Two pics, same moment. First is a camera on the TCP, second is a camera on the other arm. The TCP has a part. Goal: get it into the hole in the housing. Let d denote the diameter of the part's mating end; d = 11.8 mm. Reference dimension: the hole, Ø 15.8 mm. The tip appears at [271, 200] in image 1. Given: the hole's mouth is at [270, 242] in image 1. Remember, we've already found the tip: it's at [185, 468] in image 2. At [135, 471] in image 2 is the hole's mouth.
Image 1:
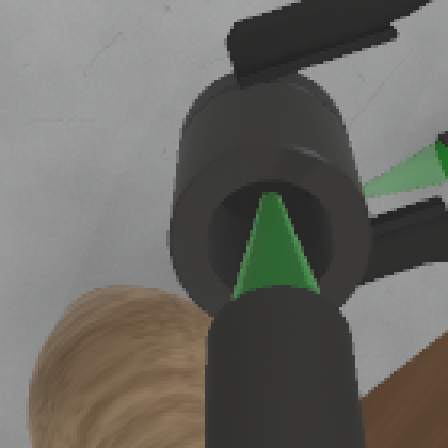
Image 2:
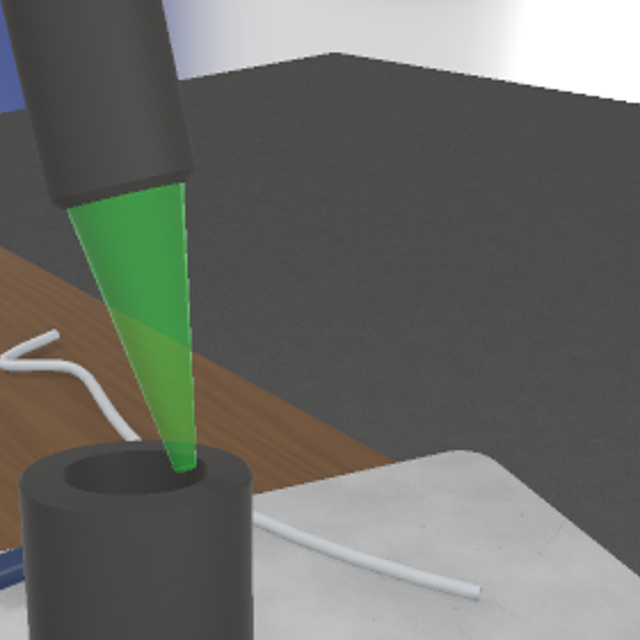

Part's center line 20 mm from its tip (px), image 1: [276, 294]
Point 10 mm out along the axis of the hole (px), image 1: [272, 272]
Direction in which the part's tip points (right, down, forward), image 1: [-0.03, -0.52, 0.85]
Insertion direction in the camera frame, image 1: [-0.02, -0.34, 0.94]
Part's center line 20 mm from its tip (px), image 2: [143, 279]
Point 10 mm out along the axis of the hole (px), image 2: [132, 378]
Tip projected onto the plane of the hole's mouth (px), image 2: [185, 474]
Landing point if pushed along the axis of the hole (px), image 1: [270, 199]

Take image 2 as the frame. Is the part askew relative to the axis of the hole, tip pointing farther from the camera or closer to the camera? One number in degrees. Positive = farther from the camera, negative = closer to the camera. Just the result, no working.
-3

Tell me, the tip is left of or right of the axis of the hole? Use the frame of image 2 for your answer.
Right

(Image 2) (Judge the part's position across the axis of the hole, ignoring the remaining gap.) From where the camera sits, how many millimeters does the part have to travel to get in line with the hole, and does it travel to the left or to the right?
5.3 mm, to the left

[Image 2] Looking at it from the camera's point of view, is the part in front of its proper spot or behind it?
front

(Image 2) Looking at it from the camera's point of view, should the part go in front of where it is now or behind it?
behind

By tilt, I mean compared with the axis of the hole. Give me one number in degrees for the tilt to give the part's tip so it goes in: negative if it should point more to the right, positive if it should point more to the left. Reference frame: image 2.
+11°

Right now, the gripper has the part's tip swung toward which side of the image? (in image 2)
Right
